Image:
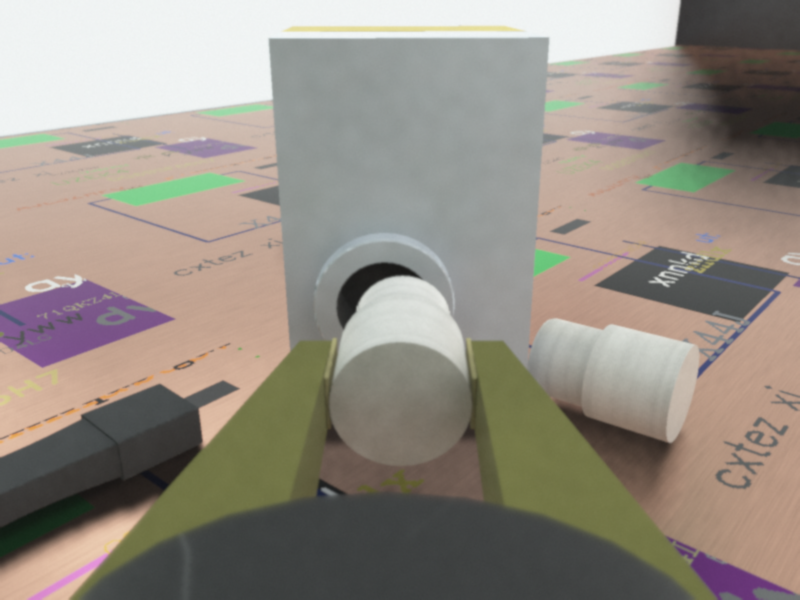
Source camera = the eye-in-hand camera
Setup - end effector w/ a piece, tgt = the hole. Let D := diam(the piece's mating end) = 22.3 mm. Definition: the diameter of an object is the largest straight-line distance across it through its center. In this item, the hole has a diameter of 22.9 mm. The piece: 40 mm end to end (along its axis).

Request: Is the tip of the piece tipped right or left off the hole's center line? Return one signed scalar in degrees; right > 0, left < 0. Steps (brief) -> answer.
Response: Tip at [402, 318]
30 mm back along its center line: [401, 379]
If it were straight, that would be at [409, 379]
The difference has a component of 8.5 px left
At about 5.02 px/mm, that's 8.5 / 5.02 = 1.7 mm
Its tail end leans asin(1.7 / 30) = 3° that way, so its tip points right
Final answer: 3

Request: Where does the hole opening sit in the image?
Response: [384, 307]

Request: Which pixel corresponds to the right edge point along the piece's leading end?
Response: [447, 315]

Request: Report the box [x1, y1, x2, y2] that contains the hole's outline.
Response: [338, 263, 430, 348]

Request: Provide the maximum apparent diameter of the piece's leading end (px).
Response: 89

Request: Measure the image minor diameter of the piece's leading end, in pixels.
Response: 81

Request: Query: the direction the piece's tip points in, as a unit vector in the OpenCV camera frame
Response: [0.00, -0.38, 0.92]

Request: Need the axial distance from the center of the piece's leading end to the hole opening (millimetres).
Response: 7.6

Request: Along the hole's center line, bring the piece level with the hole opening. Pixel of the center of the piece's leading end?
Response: [401, 306]
